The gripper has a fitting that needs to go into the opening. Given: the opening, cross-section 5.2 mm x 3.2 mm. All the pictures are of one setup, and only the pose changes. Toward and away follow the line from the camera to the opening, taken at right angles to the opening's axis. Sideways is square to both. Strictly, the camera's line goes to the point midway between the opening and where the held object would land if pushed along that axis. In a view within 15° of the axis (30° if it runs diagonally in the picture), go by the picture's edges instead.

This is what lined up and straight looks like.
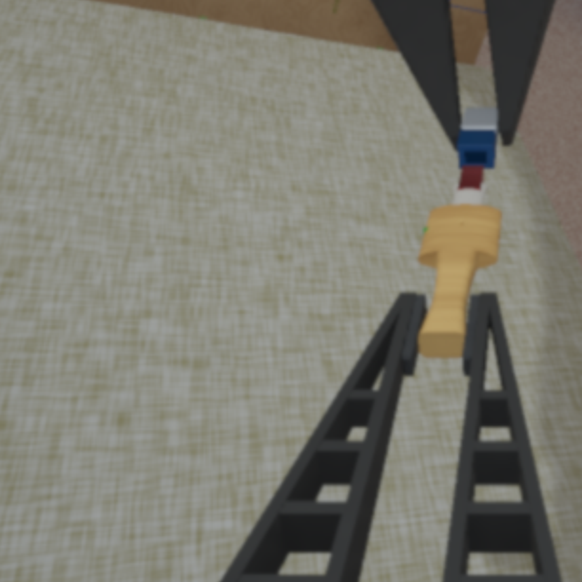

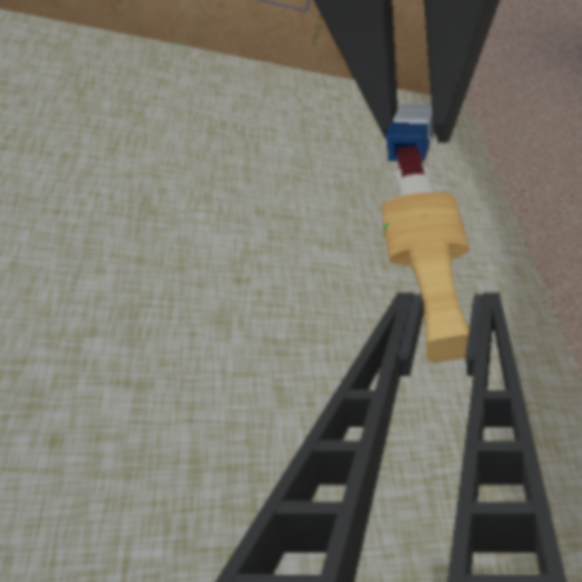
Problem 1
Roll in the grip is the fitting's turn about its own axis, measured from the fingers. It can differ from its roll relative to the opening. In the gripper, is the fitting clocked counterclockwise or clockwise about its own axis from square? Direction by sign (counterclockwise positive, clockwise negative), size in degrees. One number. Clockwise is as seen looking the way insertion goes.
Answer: -1
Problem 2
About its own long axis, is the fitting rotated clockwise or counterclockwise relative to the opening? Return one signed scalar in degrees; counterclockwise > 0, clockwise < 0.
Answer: 1
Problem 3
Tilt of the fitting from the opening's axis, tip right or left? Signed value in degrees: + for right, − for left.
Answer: -17
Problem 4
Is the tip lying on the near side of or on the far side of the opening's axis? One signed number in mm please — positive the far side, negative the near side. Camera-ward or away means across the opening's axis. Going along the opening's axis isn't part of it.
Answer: -1
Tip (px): [407, 153]
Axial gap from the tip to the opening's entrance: 5 mm

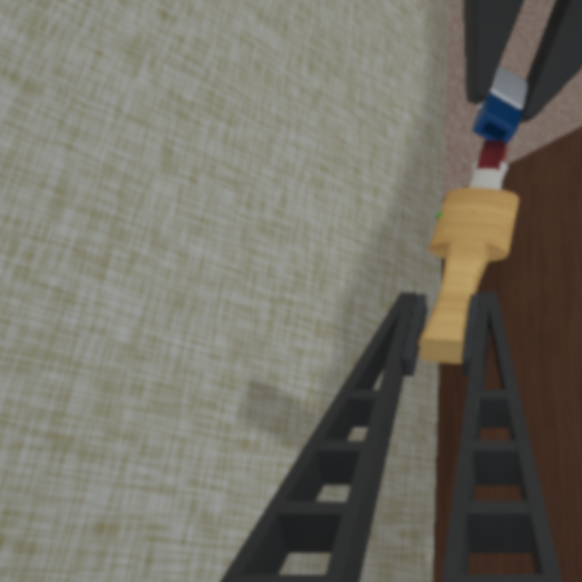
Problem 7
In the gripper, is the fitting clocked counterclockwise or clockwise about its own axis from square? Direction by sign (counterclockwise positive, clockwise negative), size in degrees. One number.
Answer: 0
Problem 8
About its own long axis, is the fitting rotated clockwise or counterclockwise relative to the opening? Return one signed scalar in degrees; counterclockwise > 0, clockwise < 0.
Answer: 32
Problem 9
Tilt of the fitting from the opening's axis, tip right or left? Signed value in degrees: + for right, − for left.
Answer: 0
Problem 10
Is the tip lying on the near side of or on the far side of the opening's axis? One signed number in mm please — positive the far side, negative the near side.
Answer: 1
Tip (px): [495, 145]
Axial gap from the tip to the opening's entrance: 4 mm

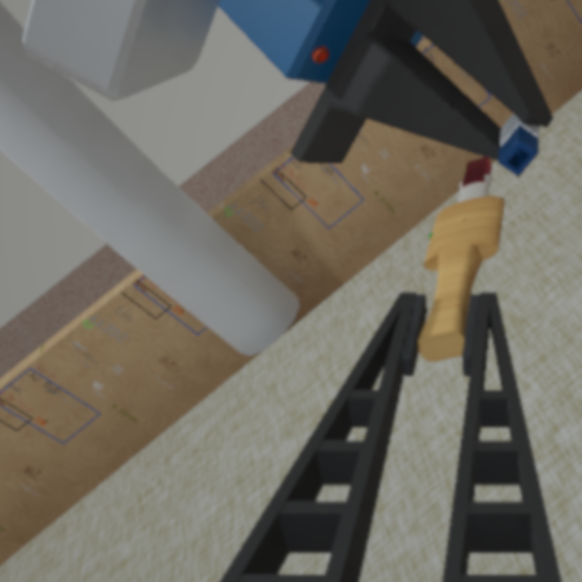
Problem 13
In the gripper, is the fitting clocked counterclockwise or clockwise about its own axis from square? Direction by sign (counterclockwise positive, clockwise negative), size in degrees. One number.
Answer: 18
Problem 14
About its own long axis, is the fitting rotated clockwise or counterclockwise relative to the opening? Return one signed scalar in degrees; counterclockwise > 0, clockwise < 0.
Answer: -35
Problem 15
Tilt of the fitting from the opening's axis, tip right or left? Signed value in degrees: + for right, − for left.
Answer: 1
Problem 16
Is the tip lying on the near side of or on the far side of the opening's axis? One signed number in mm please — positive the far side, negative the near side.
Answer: -5
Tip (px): [480, 164]
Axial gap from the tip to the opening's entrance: 16 mm

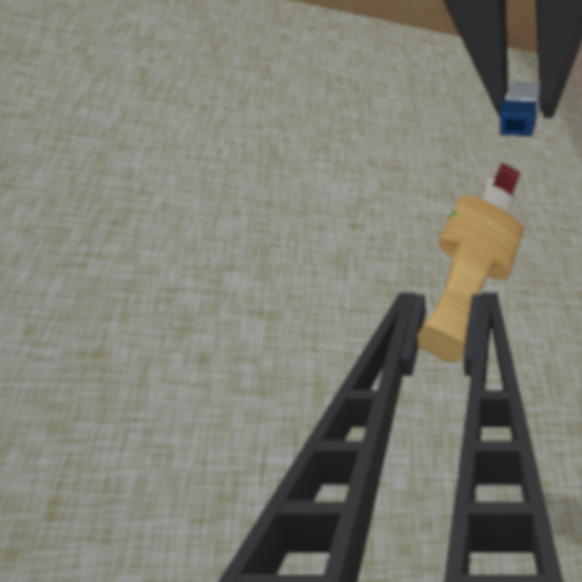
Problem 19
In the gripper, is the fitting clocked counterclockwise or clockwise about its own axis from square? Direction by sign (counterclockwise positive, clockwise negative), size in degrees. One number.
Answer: -29
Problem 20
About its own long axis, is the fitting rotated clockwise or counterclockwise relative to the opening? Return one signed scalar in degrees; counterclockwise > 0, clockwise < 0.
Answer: -29
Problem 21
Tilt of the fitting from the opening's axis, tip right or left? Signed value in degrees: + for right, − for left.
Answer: 1
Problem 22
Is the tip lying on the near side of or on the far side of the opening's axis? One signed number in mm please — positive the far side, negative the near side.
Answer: -1
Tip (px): [508, 171]
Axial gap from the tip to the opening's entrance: 26 mm

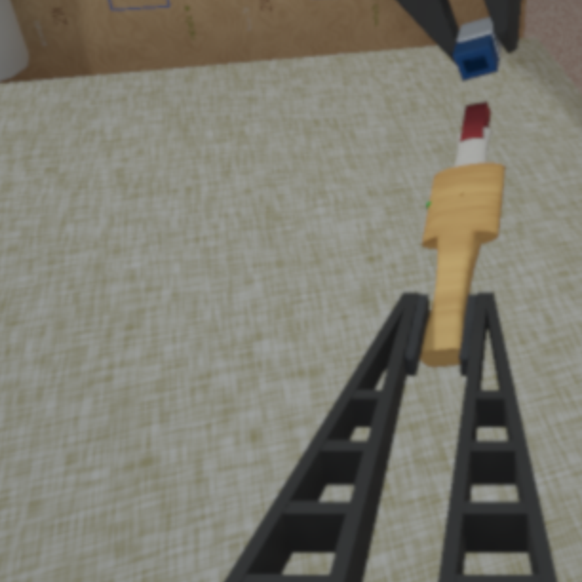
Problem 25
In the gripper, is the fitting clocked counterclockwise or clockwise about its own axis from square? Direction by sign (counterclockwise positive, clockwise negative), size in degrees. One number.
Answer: 15
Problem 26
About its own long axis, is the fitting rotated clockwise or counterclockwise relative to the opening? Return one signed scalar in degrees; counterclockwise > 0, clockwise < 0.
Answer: -1
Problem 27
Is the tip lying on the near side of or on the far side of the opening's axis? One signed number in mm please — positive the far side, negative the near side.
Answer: 5
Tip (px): [478, 107]
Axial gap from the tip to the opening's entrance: 13 mm

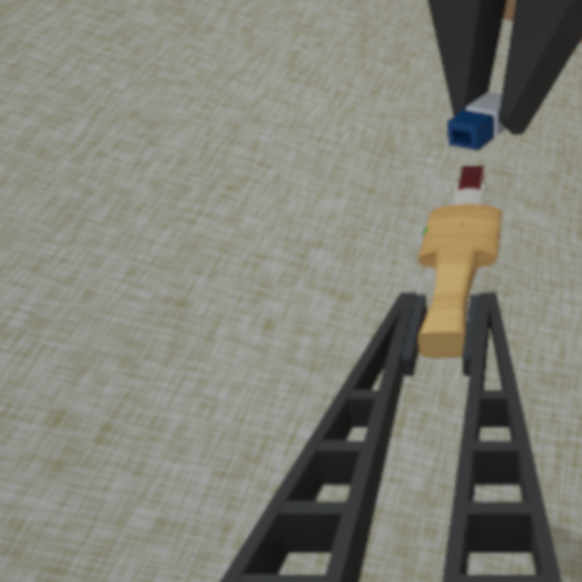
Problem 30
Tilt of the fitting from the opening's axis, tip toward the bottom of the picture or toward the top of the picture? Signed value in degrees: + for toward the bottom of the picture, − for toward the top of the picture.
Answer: -16
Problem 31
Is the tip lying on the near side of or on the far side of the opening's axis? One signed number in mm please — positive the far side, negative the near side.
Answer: -6
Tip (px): [473, 171]
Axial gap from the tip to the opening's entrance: 12 mm

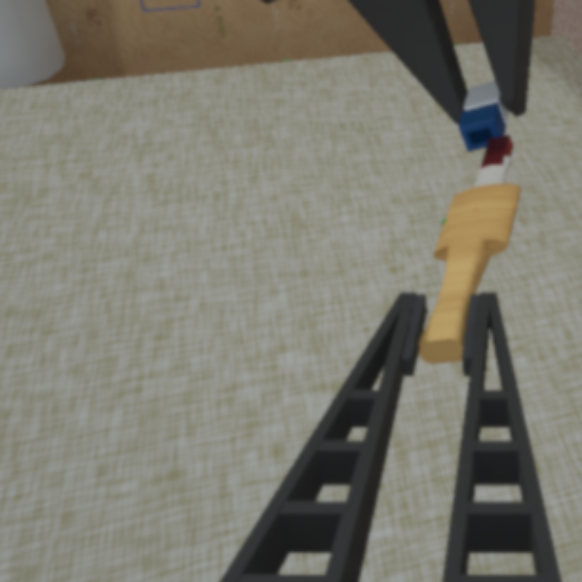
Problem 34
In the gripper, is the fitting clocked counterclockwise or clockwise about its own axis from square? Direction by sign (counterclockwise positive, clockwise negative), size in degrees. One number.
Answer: 17
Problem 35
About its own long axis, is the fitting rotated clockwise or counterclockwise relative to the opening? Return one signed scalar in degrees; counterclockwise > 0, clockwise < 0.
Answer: 0
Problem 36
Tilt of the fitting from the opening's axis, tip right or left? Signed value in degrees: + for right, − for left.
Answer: 3
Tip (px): [501, 141]
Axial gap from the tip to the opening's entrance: 2 mm
